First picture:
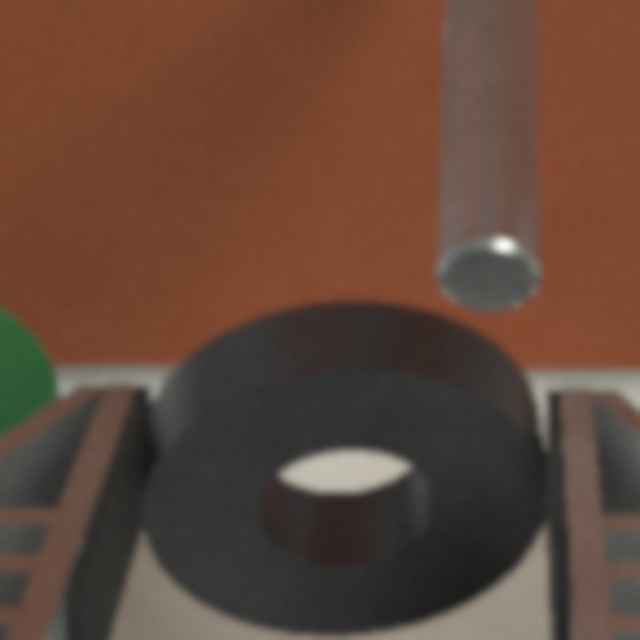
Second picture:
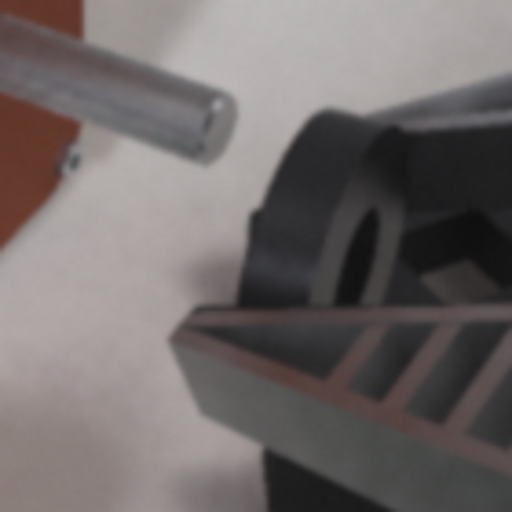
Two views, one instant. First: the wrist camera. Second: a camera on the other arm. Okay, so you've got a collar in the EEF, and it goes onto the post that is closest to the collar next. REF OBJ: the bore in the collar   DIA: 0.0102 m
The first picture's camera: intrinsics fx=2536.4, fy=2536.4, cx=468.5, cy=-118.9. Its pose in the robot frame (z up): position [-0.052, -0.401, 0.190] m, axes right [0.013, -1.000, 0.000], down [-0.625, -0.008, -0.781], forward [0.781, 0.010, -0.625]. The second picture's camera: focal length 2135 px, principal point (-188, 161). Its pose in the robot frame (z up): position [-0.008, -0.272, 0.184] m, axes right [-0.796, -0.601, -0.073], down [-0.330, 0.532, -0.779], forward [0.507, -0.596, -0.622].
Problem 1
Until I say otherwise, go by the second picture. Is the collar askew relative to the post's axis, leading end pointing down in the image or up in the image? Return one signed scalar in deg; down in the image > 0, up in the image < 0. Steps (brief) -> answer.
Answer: Leading end at (289, 250)
10 mm back along its center line: (411, 285)
If it were straight, that would be at (406, 295)
The difference has a component of 11.0 px up in the image
At about 12.91 px/mm, that's 11.0 / 12.91 = 0.9 mm
Its back end leans asin(0.9 / 10) = 5° that way, so its leading end points down in the image
Final answer: +5
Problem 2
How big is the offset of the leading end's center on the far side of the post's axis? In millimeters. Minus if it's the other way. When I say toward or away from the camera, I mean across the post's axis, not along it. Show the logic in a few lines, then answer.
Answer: The second picture: leading end at (289, 250), post at (221, 131)
The first picture: leading end at (343, 435), post at (488, 280)
Let g be the gap along the axis, d the offset away from the second picture's camera, and s the offset downward in the second picture
s ≈ 7.2 mm
In the second picture it looks 8.3 mm out along the axis: 0.94 g + 0.35 d - 0.01 s = 8.3
In the first picture it looks -8.6 mm across the axis (right is positive): 0.74 d - 0.67 s = -8.6
Solving: g = 10.8 mm, d = -5.1 mm
Final answer: -5.1
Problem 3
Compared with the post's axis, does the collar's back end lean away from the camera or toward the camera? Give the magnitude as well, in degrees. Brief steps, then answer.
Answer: If it were straight, the collar would be seen about 72° from end-on
It's seen about 75° from end-on
Its back end leans 75 - 72 = 3° away from the camera, so its leading end points toward the camera
Final answer: Away, 3°
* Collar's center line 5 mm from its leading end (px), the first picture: (346, 502)
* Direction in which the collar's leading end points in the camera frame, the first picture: [-0.08, -0.60, 0.80]
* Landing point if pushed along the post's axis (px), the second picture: (169, 203)
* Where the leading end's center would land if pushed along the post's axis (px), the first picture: (351, 298)
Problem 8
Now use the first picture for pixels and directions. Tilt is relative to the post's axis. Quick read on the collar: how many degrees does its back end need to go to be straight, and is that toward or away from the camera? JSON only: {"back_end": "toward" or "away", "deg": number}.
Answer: {"back_end": "away", "deg": 2}
